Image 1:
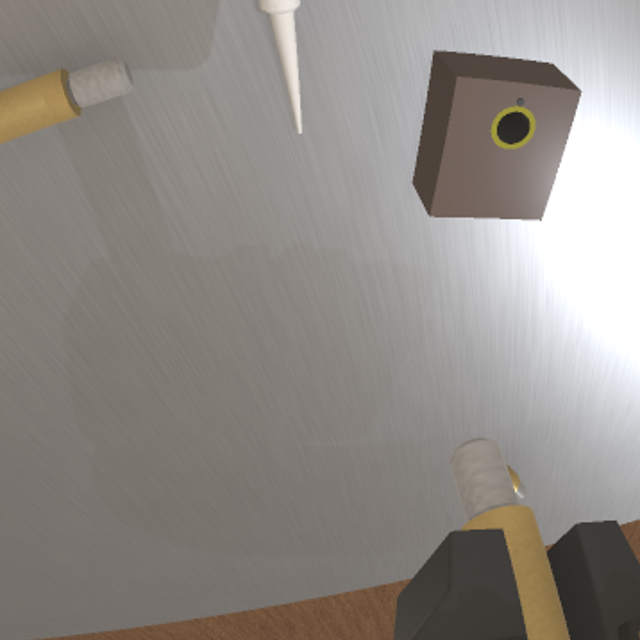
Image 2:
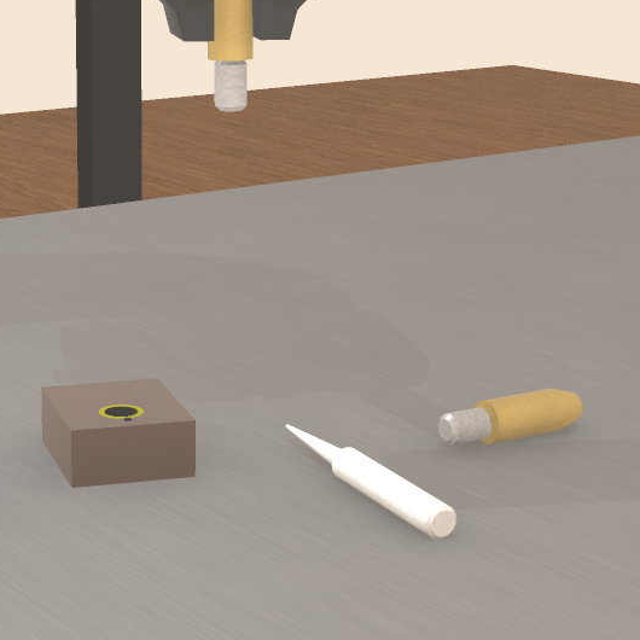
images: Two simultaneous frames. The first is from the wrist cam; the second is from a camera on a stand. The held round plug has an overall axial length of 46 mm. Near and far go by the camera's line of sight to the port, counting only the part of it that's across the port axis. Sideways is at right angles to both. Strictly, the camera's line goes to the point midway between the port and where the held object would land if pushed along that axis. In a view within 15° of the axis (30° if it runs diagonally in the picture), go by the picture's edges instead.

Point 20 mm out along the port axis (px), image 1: (549, 173)
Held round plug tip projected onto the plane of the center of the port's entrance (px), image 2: (228, 385)
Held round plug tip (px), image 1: (472, 448)
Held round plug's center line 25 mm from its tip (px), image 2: (229, 17)
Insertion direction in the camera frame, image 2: [0.00, 0.97, 0.24]
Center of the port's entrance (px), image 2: (121, 411)
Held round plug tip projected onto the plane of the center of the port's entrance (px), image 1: (369, 177)
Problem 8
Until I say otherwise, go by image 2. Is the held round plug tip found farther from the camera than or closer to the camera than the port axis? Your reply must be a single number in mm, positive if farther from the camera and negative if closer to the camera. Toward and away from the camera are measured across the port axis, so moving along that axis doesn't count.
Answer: 24.5
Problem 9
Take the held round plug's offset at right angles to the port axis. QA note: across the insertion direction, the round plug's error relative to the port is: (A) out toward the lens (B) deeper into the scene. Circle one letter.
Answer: B
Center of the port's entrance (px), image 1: (513, 128)
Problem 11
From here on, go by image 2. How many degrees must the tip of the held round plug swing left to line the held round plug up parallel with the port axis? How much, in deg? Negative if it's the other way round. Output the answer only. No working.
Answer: 1
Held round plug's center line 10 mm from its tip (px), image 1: (489, 502)
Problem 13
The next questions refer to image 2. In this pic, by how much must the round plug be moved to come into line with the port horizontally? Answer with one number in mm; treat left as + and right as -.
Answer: +29.6 mm
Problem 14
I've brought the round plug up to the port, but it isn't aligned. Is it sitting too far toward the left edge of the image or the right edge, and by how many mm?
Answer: The right edge, 29.6 mm
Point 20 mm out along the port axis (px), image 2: (120, 340)
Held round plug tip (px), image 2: (230, 109)
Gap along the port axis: 78.1 mm
